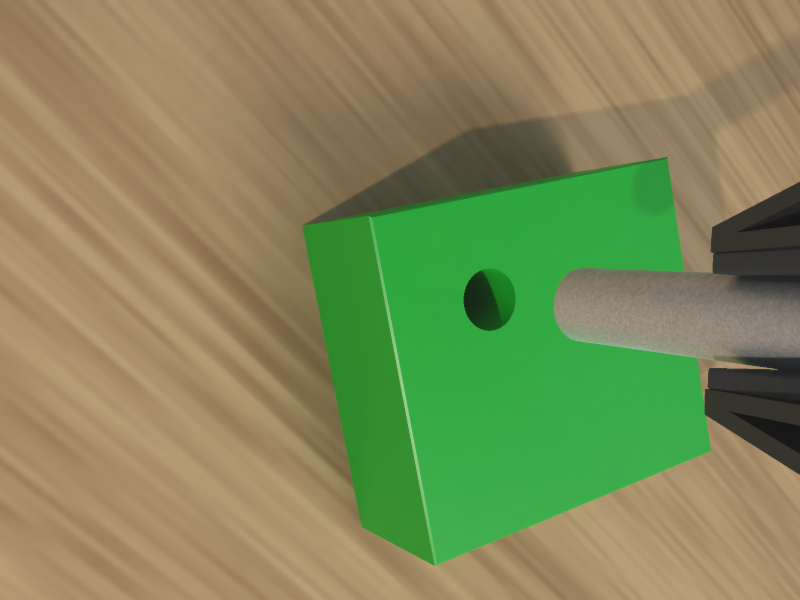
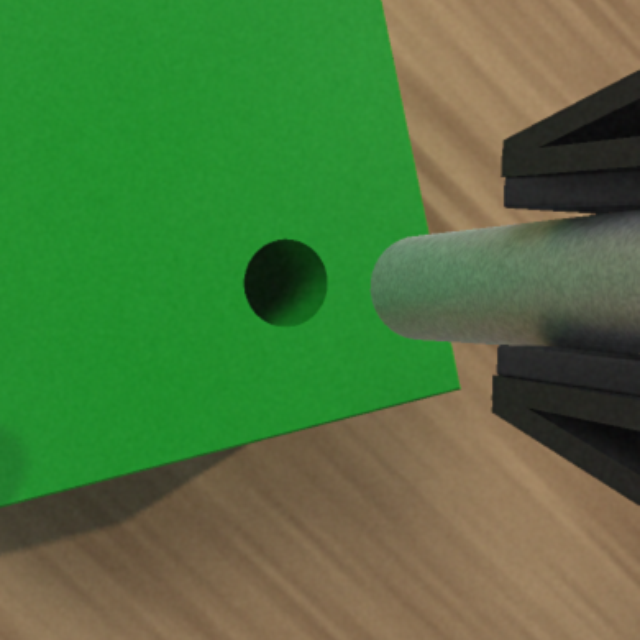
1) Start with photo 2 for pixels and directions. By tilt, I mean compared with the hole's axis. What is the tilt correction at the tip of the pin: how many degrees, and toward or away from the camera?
2° toward the camera
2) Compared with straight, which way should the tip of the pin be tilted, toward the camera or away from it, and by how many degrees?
Toward the camera, 2°
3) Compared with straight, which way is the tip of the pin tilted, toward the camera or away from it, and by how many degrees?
Away from the camera, 2°
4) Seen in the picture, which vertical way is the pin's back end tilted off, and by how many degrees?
Up, 2°
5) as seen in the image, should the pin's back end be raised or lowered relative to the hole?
it should be lowered.
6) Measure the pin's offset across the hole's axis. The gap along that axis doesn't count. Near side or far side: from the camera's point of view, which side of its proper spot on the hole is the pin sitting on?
Far side
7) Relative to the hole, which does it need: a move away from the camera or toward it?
toward
